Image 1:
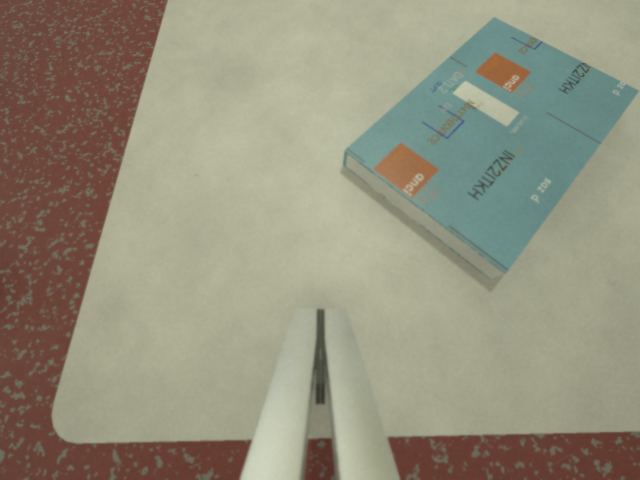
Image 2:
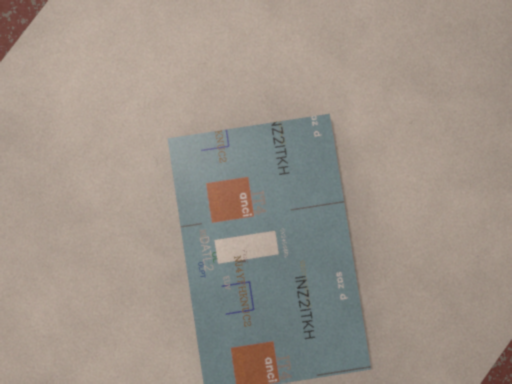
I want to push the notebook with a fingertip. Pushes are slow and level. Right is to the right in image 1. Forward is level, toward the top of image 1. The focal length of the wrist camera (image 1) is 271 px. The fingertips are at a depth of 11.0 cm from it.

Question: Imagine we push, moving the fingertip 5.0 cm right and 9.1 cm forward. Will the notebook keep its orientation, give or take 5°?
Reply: No.

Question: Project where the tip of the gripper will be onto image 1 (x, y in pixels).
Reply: [416, 137]

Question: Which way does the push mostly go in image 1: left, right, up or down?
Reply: up

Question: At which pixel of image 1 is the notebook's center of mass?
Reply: [492, 127]
